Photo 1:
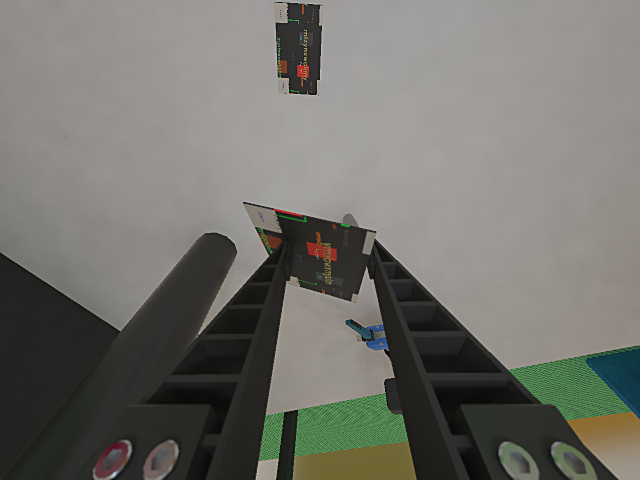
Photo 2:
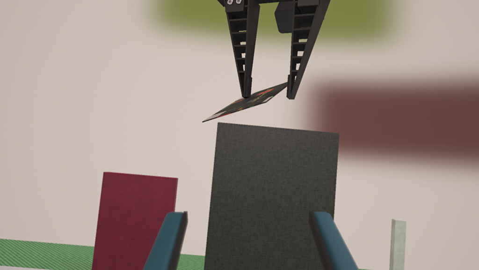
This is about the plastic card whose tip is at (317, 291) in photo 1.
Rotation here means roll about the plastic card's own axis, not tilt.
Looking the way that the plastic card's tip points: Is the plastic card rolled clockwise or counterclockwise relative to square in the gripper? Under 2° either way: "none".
Clockwise

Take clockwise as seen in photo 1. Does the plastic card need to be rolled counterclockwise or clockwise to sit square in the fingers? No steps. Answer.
Counterclockwise

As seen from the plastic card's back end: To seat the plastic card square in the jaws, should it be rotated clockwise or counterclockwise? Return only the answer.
Counterclockwise

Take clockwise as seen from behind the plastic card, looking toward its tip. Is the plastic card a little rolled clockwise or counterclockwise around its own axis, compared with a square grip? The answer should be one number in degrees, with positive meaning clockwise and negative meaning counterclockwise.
18
